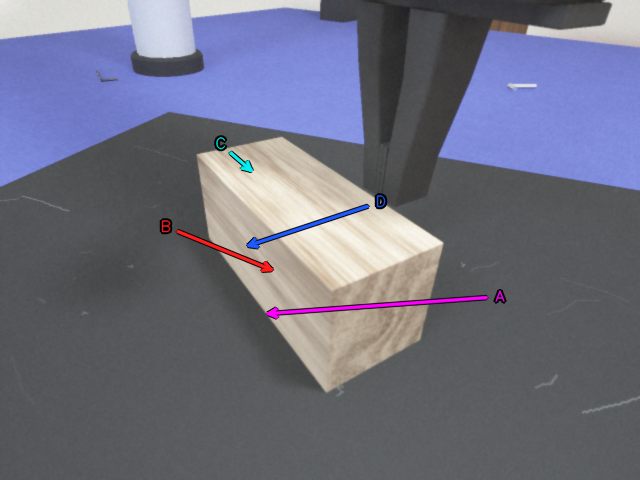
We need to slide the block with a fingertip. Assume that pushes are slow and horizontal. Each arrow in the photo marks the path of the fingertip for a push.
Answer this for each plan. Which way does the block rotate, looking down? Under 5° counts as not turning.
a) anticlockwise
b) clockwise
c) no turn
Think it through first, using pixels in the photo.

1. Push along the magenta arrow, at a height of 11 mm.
Center of mass: (299, 240)
Path: (486, 297) to (268, 313)
Looking along the push, its line passes 31 mm left of the center of mass.
Pushing on the left turns it clockwise.
Answer: b
